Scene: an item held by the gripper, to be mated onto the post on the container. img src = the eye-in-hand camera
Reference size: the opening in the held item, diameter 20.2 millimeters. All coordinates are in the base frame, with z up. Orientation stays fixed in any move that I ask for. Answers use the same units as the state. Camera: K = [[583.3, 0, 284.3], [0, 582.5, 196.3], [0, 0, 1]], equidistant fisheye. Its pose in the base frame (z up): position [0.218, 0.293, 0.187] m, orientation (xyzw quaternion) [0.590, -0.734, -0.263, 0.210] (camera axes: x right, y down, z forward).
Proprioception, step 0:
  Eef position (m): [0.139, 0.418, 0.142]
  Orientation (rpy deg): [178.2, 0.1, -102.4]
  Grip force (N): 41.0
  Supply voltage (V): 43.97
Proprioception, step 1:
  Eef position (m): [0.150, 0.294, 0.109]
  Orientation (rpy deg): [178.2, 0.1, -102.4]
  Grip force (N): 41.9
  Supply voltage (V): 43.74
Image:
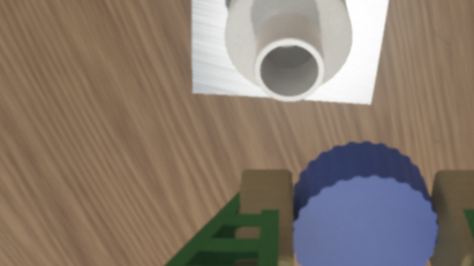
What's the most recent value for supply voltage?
43.74 V

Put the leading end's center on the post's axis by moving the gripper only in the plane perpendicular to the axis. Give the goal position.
[0.150, 0.307, 0.109]

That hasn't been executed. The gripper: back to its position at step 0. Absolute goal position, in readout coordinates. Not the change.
[0.139, 0.418, 0.142]

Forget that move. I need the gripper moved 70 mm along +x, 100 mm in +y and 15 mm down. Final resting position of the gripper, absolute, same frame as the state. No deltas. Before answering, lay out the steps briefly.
Now at [0.150, 0.294, 0.109]
Move by [0.070, 0.100, -0.015]
x: 0.150 + 0.070 = 0.220
y: 0.294 + 0.100 = 0.394
z: 0.109 - 0.015 = 0.094
So: [0.220, 0.394, 0.094]
